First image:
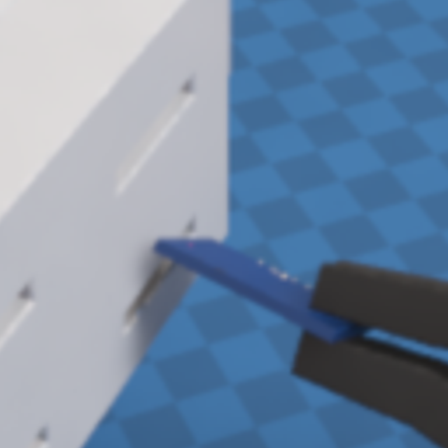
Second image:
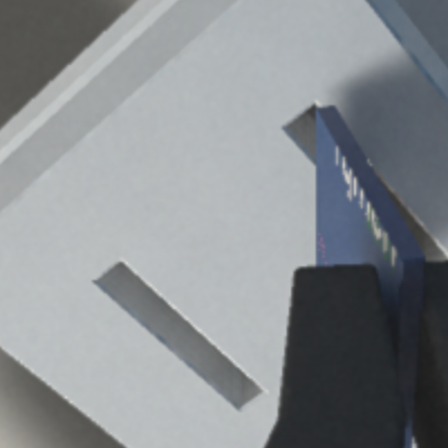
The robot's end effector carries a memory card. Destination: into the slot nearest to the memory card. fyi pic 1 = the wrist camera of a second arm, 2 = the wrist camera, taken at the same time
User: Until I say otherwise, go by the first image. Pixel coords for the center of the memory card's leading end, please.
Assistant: [181, 243]
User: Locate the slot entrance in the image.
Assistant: [161, 272]
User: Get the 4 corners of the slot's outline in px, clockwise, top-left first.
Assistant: [195, 216], [195, 233], [125, 332], [124, 314]
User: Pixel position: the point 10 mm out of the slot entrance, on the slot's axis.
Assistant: [217, 290]
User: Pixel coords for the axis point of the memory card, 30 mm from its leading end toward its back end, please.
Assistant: [344, 325]
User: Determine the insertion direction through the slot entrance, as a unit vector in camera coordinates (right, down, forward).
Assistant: [-0.89, -0.28, 0.35]
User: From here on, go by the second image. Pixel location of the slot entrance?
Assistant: [373, 198]
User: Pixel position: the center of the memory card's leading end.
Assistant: [324, 207]
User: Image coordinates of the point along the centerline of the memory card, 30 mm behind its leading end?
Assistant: [400, 364]
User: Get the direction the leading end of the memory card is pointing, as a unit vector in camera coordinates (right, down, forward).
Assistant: [-0.19, -0.60, 0.78]
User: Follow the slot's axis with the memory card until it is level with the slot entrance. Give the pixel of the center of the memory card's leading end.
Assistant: [323, 199]
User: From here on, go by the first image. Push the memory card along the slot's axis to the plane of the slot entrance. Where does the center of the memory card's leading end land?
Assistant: [170, 239]
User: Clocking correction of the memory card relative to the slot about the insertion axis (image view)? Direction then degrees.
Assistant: CCW 39 deg
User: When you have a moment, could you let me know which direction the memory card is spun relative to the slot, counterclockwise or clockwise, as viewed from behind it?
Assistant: Clockwise
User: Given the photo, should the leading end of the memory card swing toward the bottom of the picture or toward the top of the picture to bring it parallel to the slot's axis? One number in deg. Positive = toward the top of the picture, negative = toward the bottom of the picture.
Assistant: -9
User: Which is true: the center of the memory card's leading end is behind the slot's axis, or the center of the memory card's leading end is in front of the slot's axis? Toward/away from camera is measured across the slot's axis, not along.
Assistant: in front
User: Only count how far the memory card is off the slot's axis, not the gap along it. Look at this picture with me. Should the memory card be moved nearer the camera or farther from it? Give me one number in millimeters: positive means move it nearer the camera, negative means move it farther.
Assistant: -0.6 mm
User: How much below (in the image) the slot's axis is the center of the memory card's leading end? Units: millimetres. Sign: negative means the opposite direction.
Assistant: -5.6
